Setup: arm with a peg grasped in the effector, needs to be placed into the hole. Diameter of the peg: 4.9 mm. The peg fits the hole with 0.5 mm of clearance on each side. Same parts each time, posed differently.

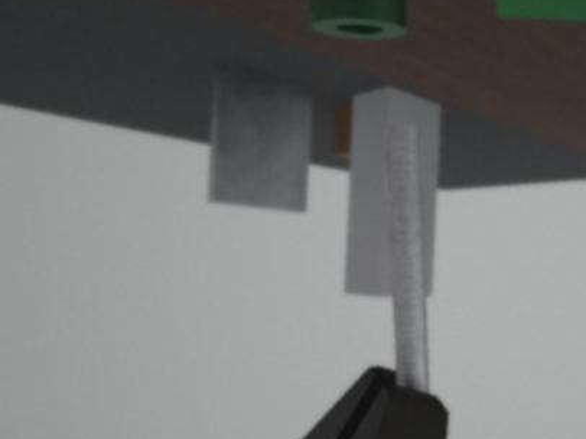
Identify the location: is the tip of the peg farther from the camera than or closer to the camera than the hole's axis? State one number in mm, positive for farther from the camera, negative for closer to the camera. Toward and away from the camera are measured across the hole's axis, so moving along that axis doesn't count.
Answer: 4
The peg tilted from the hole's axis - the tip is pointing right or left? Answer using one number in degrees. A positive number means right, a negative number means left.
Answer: -0.1
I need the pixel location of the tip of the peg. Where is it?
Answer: (402,125)
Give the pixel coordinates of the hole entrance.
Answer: (360,29)
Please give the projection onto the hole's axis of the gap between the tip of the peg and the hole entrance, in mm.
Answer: 12

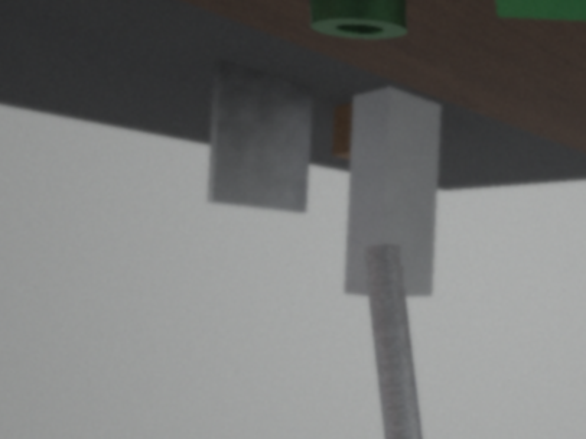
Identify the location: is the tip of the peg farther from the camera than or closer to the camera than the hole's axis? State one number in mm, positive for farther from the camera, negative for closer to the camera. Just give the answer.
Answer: -1
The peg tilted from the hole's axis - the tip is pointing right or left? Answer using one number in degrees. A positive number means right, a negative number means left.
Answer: -3.7
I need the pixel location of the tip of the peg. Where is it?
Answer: (381,246)
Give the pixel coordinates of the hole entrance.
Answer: (360,29)
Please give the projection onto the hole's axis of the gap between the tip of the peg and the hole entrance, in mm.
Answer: 28

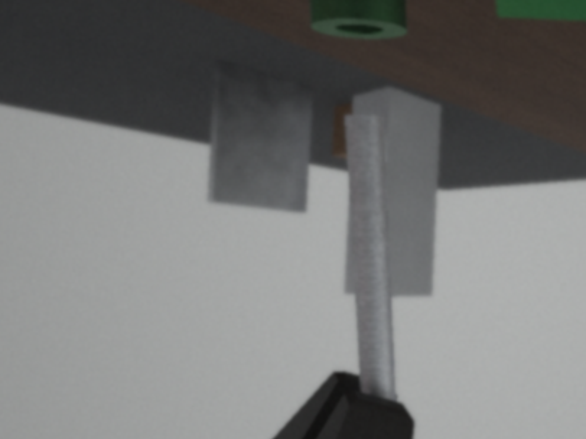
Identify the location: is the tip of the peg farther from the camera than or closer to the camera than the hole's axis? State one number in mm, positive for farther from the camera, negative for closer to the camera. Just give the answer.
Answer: 0
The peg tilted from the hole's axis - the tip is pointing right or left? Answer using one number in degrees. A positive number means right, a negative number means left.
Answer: 0.0
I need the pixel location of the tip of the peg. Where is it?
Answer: (364,115)
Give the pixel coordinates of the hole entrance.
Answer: (360,29)
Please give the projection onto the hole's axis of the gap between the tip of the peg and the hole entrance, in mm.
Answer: 11

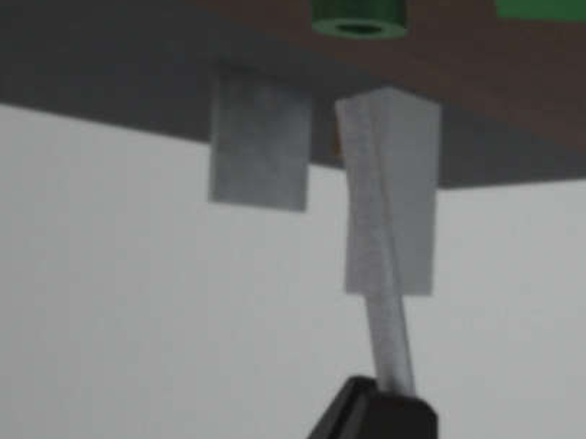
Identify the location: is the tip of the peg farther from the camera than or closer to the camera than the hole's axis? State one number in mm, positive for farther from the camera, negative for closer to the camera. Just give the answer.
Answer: -1
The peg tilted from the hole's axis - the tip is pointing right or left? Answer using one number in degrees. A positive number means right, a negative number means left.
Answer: -5.3
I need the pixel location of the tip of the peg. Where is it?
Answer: (354,101)
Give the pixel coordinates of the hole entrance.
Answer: (360,29)
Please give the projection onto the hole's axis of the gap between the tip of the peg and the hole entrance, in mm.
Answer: 9

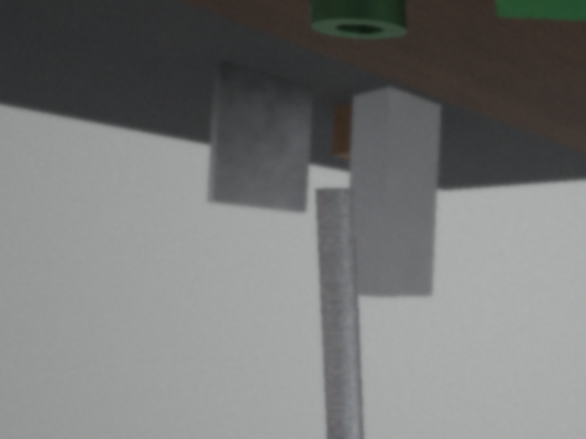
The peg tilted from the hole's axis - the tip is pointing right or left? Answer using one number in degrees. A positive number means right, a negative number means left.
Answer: 0.8
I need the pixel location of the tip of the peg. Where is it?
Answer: (334,188)
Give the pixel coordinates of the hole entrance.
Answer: (360,29)
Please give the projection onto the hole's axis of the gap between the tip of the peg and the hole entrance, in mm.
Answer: 20

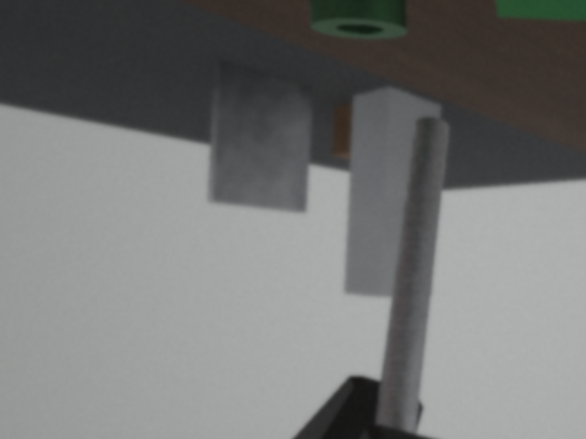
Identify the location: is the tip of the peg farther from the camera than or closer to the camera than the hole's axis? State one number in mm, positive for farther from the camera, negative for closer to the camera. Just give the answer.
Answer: 6
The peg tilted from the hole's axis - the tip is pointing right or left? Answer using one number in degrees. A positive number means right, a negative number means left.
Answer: 9.0
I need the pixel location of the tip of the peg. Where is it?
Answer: (432,126)
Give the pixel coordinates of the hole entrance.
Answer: (360,29)
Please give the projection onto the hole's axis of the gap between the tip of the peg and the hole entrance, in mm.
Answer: 12
